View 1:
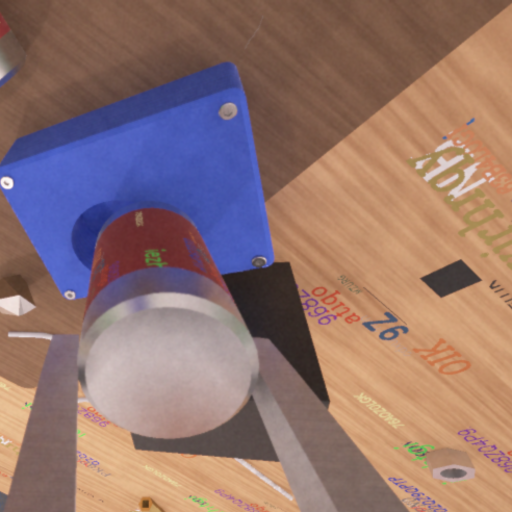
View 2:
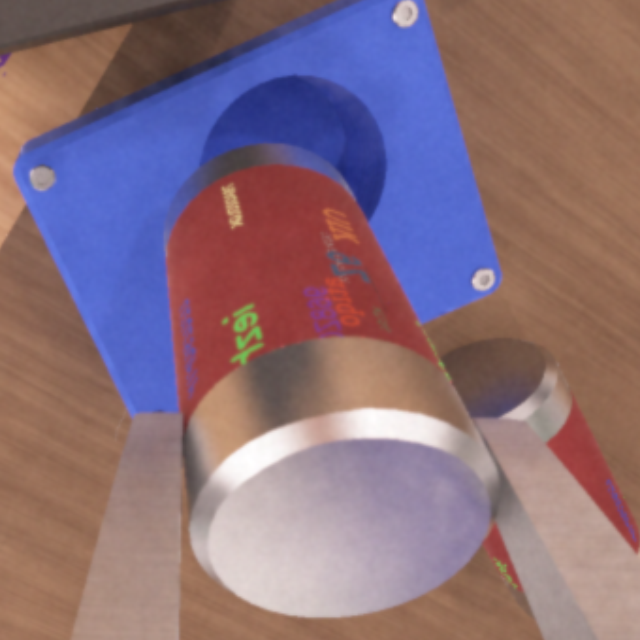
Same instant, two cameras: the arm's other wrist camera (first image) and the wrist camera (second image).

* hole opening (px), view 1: x=120, y=243
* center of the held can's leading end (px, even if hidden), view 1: x=147, y=249
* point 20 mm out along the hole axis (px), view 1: x=114, y=277
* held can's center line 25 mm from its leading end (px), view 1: x=151, y=279
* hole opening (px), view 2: x=293, y=175
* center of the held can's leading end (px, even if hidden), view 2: x=258, y=227
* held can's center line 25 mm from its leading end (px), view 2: x=279, y=301
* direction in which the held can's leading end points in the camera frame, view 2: [-0.03, -0.57, 0.82]
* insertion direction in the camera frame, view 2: [-0.10, -0.30, 0.95]
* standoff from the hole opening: 12 mm
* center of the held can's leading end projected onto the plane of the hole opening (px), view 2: x=244, y=214
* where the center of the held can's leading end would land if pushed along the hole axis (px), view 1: x=149, y=229

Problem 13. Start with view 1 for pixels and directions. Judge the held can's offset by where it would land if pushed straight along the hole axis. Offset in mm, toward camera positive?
8 mm

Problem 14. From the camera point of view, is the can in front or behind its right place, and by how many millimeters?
In front, 8 mm

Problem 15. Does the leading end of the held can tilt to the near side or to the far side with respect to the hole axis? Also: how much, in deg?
18 degrees to the far side

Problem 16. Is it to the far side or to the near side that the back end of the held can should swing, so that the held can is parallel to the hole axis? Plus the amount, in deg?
18 degrees to the far side

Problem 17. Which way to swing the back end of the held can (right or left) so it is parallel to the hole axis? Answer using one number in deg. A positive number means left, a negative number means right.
+4
